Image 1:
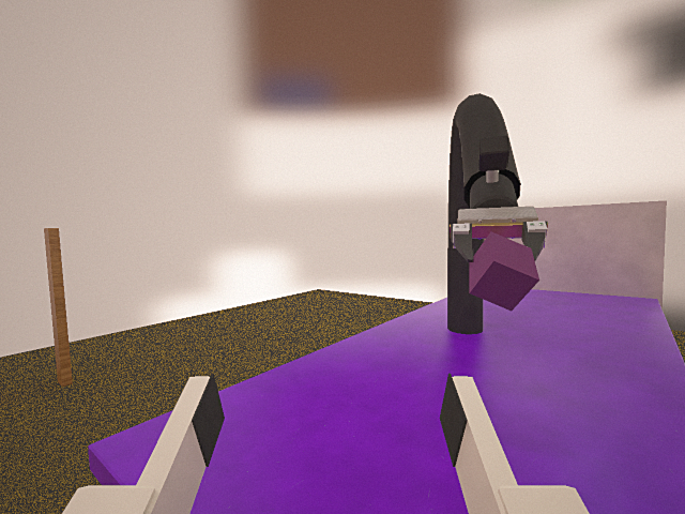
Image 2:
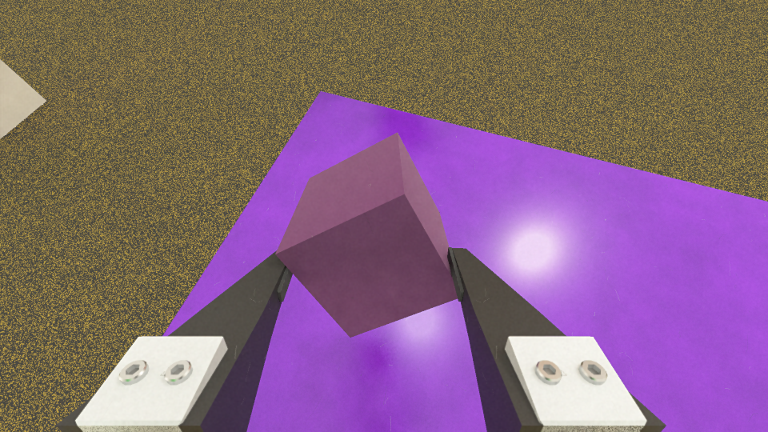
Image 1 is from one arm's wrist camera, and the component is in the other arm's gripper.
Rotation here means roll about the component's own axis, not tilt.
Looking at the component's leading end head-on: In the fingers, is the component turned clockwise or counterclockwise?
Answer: Clockwise
